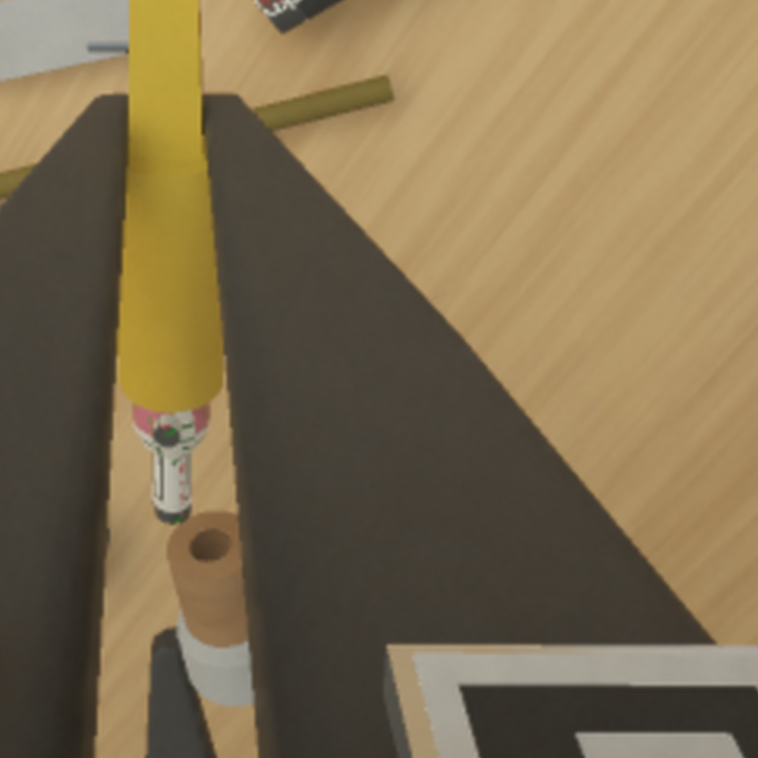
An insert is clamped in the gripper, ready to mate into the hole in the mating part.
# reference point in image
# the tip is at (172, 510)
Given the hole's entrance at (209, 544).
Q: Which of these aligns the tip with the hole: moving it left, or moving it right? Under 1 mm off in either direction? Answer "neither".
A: right
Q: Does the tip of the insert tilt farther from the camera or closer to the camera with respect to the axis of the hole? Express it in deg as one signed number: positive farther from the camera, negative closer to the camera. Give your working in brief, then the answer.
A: If it were straight, the insert would be seen about 48° from end-on
It's seen about 47° from end-on
Its tail end leans 48 - 47 = 1° closer to the camera, so its tip points farther from the camera
=> +1
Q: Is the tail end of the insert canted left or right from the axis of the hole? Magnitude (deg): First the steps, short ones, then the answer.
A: Tip at (172, 510)
50 mm back along its center line: (167, 183)
If it were straight, that would be at (87, 190)
The difference has a component of 79.6 px right
At about 8.21 px/mm, that's 79.6 / 8.21 = 9.7 mm
Its tail end leans asin(9.7 / 50) = 11° that way, so its tip points left
=> right, 11°
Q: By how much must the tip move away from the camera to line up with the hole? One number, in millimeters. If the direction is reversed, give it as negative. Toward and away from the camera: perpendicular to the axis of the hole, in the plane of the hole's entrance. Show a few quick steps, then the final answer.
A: Tip at (172, 510), hole at (209, 544)
Gap along the axis ≈ 11.2 mm
Pushed straight in, it lands at (189, 573)
Its miss has a component of 21.6 px closer to the camera
Scale that way ≈ 5.47 px/mm
Offset = 21.6 / 5.47 = 3.9 mm
=> +3.9
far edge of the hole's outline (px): (205, 529)
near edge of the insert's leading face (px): (176, 525)
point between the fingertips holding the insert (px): (166, 106)
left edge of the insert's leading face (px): (153, 513)
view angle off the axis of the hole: 46°
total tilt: 11°
